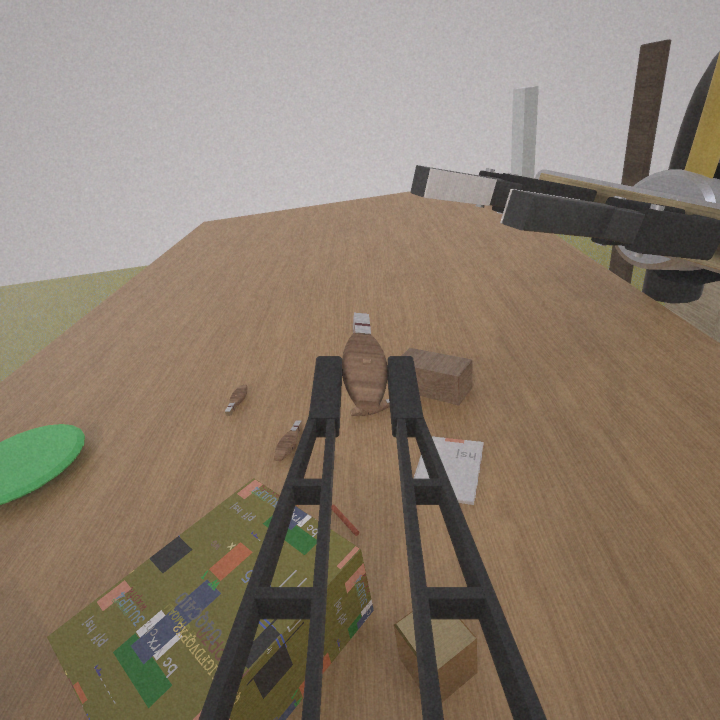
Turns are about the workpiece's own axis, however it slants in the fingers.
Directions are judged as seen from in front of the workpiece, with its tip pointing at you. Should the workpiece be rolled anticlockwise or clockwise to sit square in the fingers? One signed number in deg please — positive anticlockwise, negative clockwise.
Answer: -7
